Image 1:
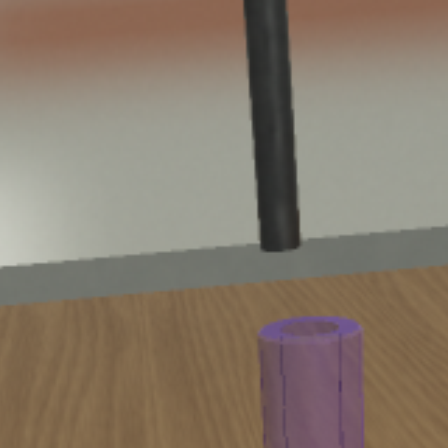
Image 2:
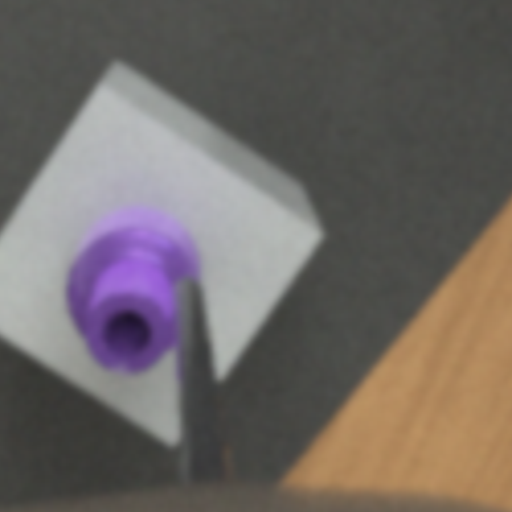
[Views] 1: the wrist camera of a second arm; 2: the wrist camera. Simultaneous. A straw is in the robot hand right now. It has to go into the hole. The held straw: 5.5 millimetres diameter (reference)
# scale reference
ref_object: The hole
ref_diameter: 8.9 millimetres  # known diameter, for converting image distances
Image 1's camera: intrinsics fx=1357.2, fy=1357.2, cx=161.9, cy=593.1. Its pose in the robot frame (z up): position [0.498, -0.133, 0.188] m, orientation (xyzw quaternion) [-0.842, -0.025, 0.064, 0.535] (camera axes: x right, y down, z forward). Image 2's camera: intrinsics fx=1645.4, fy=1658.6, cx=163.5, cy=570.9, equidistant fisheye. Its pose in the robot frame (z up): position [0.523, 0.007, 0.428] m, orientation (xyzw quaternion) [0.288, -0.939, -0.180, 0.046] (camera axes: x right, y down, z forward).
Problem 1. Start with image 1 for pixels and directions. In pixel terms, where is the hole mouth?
(309, 328)
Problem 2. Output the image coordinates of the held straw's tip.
(280, 247)
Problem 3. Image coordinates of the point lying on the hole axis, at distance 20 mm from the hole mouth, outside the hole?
(304, 191)
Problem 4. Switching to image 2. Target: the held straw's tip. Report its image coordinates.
(188, 293)
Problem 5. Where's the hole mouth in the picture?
(126, 333)
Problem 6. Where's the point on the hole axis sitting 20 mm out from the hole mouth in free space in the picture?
(122, 361)
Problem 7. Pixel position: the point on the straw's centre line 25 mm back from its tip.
(191, 325)
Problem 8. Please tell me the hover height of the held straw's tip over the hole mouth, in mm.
15.2
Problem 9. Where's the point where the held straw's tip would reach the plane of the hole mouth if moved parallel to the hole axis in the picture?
(188, 275)
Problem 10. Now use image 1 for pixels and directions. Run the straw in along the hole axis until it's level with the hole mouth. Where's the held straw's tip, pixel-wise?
(285, 356)
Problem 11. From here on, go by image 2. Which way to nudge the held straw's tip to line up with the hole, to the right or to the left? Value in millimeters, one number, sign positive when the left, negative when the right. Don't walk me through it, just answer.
11.1
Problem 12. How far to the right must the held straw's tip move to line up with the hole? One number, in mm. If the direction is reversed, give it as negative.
-11.1
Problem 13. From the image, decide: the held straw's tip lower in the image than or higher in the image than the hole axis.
higher
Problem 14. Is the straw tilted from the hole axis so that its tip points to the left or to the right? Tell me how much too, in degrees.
1.4° left
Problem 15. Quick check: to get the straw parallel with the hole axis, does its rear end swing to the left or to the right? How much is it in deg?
1.4° left
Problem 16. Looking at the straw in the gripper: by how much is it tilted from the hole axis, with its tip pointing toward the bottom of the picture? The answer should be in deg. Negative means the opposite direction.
0.1
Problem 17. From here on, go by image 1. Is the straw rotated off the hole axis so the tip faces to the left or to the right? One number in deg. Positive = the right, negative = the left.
1.1
